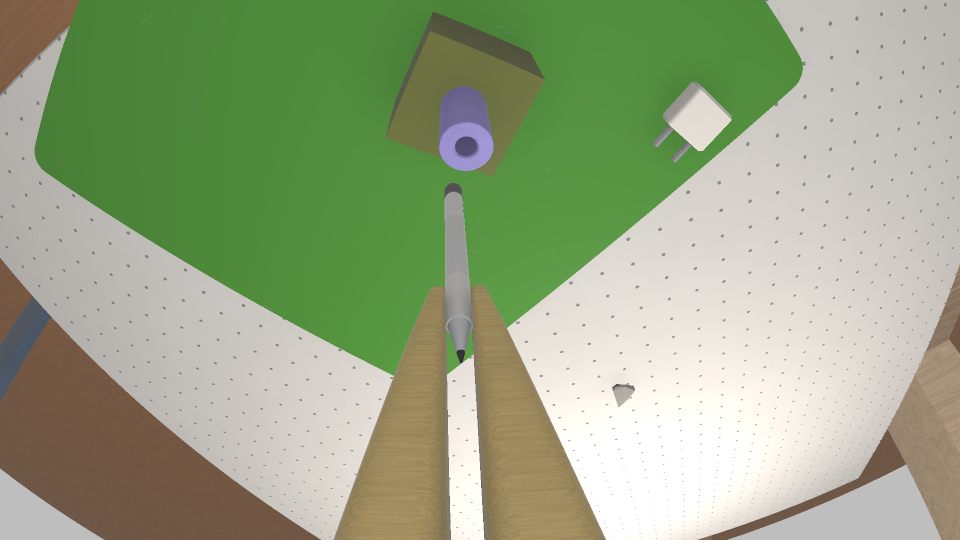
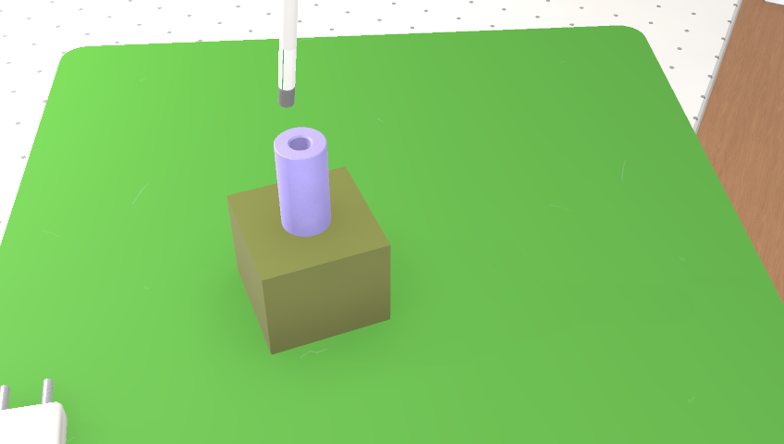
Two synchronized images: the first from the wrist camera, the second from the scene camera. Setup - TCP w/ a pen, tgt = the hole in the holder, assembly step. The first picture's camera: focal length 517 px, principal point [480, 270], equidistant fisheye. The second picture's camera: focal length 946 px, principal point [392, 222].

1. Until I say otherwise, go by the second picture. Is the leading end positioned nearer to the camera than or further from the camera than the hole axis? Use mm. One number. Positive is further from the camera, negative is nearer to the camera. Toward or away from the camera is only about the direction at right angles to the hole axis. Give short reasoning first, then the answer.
The second picture: leading end at [286, 103], hole at [300, 142]
The first picture: leading end at [453, 190], hole at [466, 147]
Let g be the gap along the axis, d the offset away from the second picture's camera, and s the offset to the right in the second picture
s ≈ -4.8 mm
In the second picture it looks 17.7 mm out along the axis: 0.79 g + 0.61 d = 17.7
In the first picture it looks -6.8 mm across the axis (right is positive): -0.67 d - 0.74 s = -6.8
Solving: g = 10.5 mm, d = 15.5 mm
So: 15.5
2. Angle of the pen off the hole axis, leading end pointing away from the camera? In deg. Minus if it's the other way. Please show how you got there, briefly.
Leading end at [286, 103]
50 mm back along its center line: [288, 11]
If it were straight, that would be at [277, 3]
The difference has a component of 7.5 px nearer to the camera
At about 1.25 px/mm, that's 7.5 / 1.25 = 6.0 mm
Its back end leans asin(6.0 / 50) = 7° that way, so its leading end points further from the camera
So: 7
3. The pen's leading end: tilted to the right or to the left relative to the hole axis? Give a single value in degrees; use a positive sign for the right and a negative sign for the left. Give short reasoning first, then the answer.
Leading end at [286, 103]
50 mm back along its center line: [288, 11]
If it were straight, that would be at [277, 3]
The difference has a component of 10.7 px to the right
At about 2.46 px/mm, that's 10.7 / 2.46 = 4.3 mm
Its back end leans asin(4.3 / 50) = 5° that way, so its leading end points to the left
So: -5
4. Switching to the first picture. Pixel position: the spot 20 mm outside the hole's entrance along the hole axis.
[467, 169]
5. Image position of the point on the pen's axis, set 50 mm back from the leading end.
[455, 245]
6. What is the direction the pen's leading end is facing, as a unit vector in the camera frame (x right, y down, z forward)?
[-0.06, -0.51, 0.86]
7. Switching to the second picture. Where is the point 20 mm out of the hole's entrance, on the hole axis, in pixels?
[297, 105]
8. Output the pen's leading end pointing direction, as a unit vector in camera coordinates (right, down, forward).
[-0.11, 0.65, 0.75]
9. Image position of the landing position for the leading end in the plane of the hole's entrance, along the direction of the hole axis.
[287, 122]
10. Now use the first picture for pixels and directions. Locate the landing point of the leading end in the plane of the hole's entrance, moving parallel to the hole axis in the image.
[452, 178]
